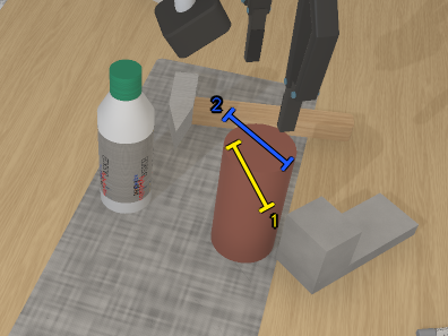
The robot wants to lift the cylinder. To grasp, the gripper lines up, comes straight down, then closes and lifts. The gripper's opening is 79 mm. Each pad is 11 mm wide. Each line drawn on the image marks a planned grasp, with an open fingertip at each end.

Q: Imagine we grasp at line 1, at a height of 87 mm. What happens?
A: It's held firmly, and lifts cleanly.
